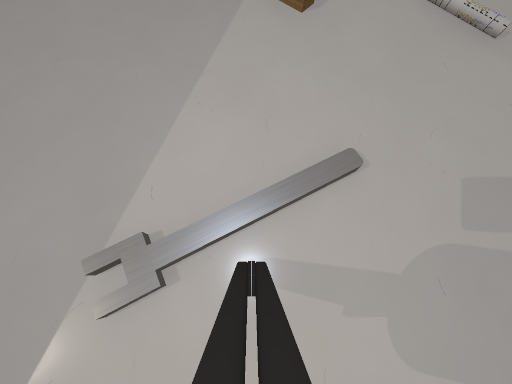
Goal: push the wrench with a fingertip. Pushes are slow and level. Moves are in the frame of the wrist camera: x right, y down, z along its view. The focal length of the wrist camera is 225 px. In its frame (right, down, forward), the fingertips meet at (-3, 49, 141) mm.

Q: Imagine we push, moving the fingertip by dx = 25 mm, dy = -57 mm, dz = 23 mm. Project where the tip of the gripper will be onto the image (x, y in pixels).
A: (286, 181)

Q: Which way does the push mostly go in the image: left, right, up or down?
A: up

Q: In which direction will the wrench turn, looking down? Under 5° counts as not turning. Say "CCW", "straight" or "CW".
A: CCW

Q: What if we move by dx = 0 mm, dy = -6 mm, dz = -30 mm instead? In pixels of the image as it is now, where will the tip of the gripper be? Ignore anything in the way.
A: (250, 279)

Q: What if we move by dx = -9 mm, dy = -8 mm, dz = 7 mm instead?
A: (238, 253)
